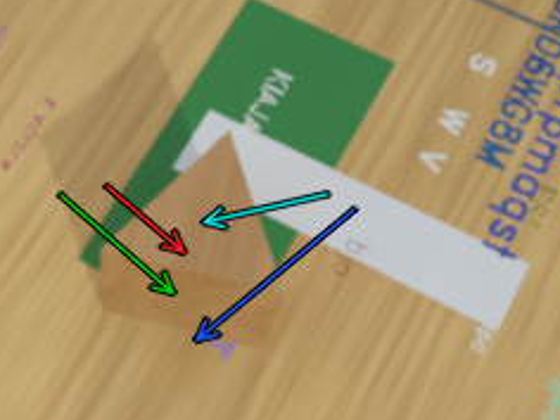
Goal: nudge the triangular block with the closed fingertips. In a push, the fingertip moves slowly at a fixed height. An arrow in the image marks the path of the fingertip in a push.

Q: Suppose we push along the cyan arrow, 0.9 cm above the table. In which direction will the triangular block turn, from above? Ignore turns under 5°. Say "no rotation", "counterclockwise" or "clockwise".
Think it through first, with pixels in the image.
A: The push goes from [327, 194] to [204, 221].
In the image, it goes mostly left.
The center of mass is at [199, 255]. Projected to the push's height, it's at [196, 273].
The push's line passes above the center of mass.
Pushing left, above the center of mass, turns it counterclockwise.
Answer: counterclockwise
